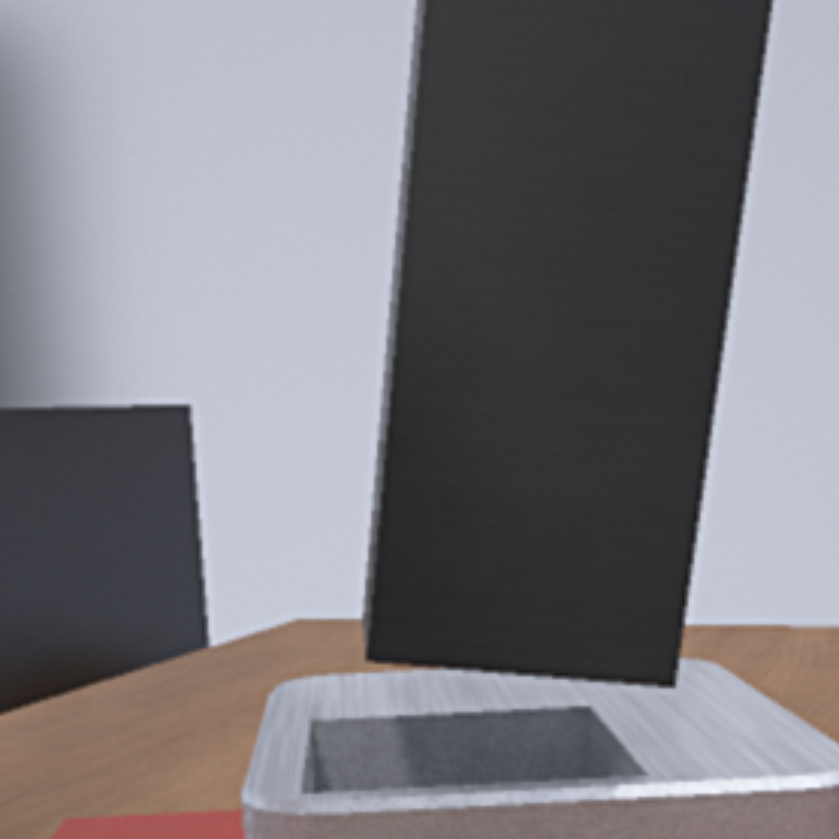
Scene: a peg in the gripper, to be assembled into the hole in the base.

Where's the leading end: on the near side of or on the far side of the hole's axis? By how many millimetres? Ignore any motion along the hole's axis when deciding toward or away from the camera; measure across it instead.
0.7 mm to the near side
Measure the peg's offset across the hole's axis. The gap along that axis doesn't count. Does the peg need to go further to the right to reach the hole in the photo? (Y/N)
N
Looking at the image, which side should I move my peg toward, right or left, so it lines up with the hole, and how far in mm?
Left, 6.8 mm
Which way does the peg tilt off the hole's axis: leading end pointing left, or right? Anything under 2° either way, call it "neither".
Left
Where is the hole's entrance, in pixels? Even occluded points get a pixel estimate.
x=461, y=745
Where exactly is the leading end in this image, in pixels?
x=504, y=650
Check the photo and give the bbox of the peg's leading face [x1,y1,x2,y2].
[362, 619, 675, 688]
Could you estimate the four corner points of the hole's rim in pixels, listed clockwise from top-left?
x=310, y=720, x=589, y=705, x=649, y=775, x=300, y=794
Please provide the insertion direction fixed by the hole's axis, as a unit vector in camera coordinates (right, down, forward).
[0.05, 0.97, 0.24]
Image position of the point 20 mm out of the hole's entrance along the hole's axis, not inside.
x=456, y=612
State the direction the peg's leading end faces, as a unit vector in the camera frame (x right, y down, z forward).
[-0.09, 0.97, 0.23]
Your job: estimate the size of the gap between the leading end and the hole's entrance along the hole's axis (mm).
14.2
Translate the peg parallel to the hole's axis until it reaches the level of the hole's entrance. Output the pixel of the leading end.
x=506, y=744
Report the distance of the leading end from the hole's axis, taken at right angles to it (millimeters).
6.8
